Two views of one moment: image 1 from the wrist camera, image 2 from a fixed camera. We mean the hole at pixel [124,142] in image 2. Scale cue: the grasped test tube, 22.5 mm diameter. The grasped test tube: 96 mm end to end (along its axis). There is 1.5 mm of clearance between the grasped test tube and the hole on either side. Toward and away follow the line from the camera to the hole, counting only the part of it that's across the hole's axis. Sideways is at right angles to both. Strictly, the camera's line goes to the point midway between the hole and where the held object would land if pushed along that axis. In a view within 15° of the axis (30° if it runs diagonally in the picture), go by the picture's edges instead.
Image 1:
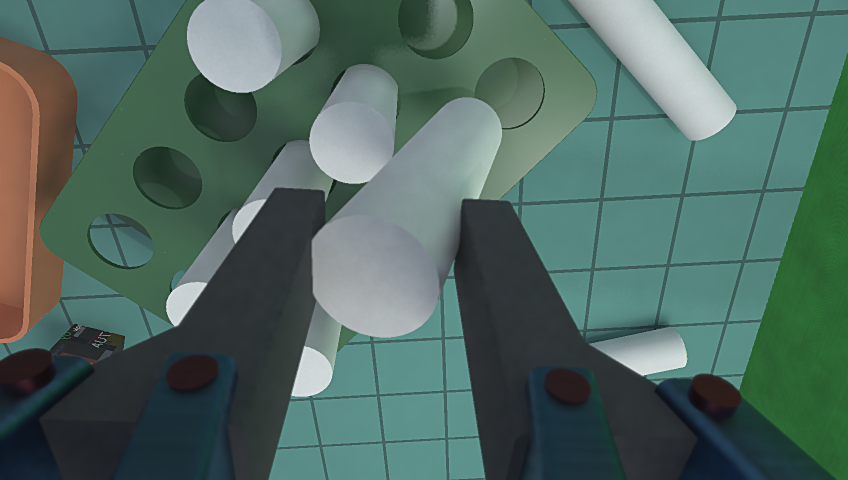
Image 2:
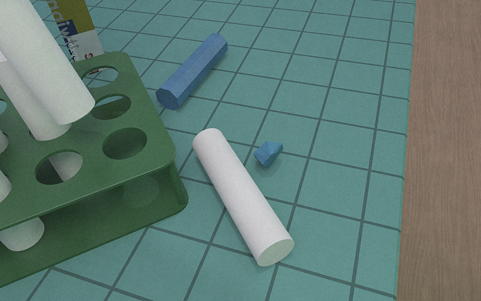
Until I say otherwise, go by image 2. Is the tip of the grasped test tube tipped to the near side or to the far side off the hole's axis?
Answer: Near side
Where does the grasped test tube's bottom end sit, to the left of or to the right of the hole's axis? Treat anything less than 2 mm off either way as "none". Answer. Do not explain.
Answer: Left
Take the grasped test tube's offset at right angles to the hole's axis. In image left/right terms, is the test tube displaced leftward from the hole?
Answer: Yes
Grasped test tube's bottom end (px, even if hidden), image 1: (467,132)
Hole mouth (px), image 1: (509,94)
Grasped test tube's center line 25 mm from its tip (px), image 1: (452,154)
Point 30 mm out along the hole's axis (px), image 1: (527,114)
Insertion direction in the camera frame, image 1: [-0.03, -0.46, 0.89]
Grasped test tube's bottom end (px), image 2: (76,112)
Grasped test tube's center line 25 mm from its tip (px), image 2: (47,71)
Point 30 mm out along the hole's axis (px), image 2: (108,101)
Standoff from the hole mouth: 23.9 mm
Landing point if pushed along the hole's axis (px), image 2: (92,144)
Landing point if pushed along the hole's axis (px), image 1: (460,114)
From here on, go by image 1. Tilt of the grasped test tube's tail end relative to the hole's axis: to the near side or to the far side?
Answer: Near side
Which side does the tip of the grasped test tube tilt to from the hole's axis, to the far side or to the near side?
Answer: Far side
